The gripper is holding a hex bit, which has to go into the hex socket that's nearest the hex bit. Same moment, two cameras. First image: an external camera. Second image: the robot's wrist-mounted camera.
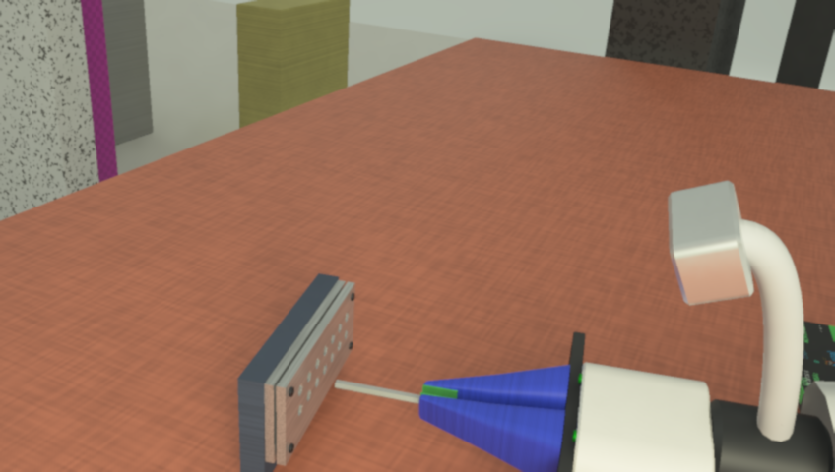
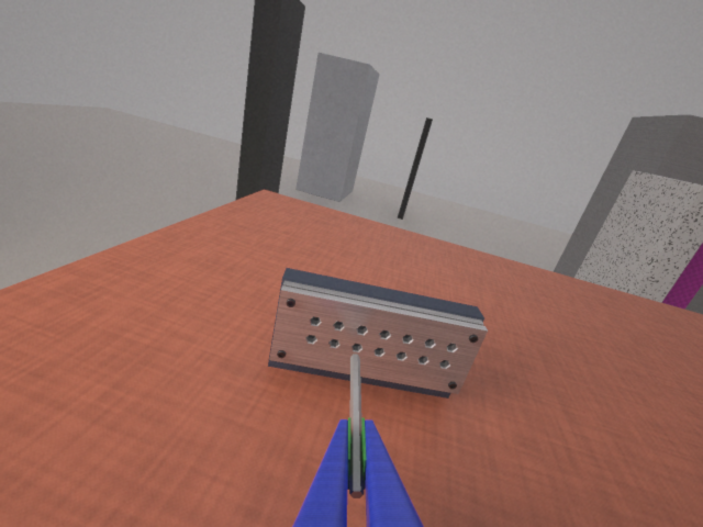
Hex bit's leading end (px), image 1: (335, 383)
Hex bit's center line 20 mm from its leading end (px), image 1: (376, 391)
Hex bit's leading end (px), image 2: (355, 357)
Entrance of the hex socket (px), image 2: (356, 347)
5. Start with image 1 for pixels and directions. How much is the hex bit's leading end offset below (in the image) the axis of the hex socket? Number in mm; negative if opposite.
-0.7
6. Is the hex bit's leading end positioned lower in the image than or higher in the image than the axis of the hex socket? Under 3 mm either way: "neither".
neither
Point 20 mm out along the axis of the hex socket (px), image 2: (357, 376)
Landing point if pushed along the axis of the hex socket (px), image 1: (316, 380)
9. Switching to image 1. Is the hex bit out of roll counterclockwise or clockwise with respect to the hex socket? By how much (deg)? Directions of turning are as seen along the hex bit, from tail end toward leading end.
Hard to tell from this view: probably between 3 degrees clockwise and 29 degrees counterclockwise. A closer look or another angle would help.
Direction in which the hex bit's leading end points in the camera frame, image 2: [0.00, -0.41, 0.91]
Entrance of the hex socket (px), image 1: (317, 381)
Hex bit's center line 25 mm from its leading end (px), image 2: (355, 397)
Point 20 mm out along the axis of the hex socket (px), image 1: (357, 389)
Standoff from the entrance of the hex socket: 9.7 mm
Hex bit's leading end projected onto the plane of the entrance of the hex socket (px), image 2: (355, 344)
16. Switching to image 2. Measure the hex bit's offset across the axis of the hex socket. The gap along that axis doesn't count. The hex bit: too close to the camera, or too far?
Too close
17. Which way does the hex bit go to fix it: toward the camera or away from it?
Away from the camera, 2.1 mm.
